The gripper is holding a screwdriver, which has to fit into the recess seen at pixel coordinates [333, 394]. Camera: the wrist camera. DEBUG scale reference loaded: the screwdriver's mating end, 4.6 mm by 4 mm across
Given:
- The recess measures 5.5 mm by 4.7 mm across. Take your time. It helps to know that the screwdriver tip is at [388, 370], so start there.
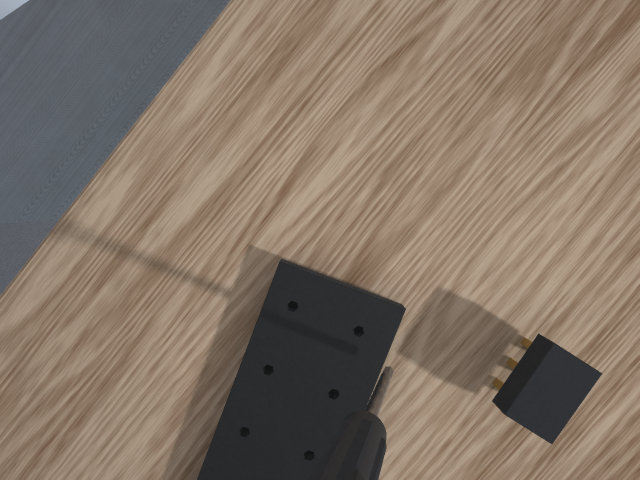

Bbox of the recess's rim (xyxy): [328, 388, 339, 399]
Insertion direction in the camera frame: [0.00, -0.08, 1.00]
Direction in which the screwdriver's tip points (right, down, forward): [0.26, 0.01, 0.97]
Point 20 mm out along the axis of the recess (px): [335, 414]
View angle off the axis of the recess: 24°
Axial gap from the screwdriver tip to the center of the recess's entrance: 9 mm
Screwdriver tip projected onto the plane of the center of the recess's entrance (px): [385, 363]

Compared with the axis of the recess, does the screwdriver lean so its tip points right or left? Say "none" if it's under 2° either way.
Right

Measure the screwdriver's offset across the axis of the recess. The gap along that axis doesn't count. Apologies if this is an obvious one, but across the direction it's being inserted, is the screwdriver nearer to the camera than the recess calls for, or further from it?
nearer

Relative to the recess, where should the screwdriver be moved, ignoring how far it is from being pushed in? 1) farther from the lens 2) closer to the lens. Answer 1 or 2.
1

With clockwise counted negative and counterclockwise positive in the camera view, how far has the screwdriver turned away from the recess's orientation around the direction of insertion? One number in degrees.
+22°

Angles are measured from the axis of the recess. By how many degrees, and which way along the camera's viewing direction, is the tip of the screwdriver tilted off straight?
9° away from the camera
